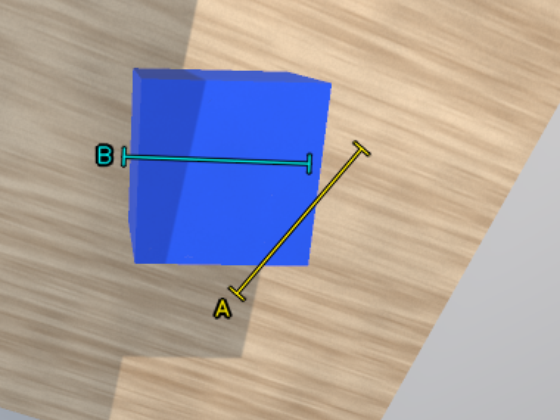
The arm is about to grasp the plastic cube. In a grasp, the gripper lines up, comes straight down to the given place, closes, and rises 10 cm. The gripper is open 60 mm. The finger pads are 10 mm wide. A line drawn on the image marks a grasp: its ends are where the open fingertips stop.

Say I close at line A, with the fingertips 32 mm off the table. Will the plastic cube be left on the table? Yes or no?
Yes
